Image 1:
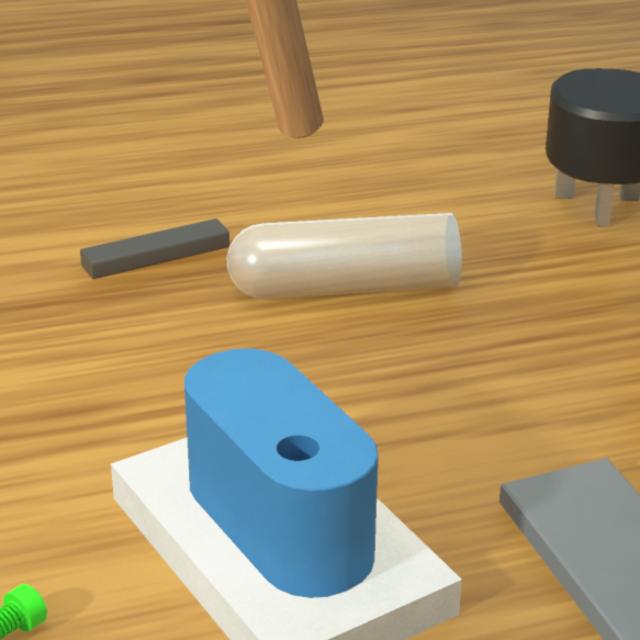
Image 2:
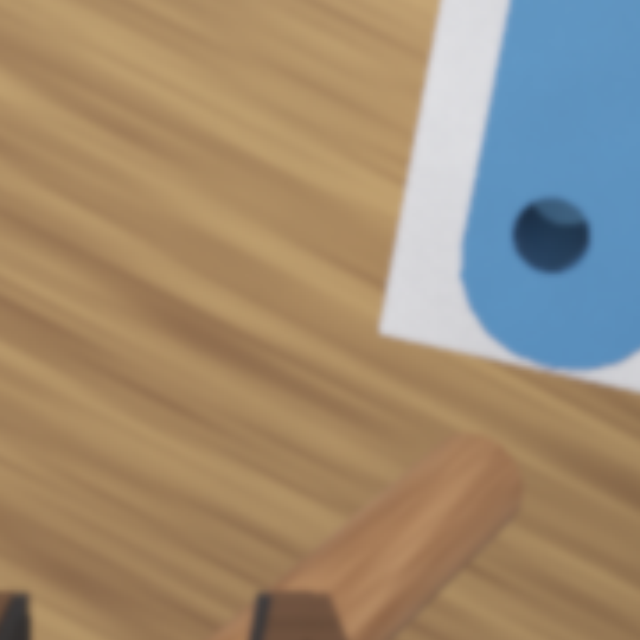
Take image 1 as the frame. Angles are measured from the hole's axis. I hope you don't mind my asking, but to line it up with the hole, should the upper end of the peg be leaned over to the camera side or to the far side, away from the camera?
Far side
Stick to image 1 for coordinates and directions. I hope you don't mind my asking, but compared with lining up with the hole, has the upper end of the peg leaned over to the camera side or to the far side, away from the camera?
Camera side
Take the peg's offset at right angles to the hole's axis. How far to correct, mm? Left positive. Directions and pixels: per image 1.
0.9 mm
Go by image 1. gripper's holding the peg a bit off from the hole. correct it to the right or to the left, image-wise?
to the left
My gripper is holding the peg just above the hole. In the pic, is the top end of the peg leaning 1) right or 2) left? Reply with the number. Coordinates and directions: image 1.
2
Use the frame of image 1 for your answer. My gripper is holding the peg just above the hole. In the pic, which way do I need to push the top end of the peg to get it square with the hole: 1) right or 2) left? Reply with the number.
1
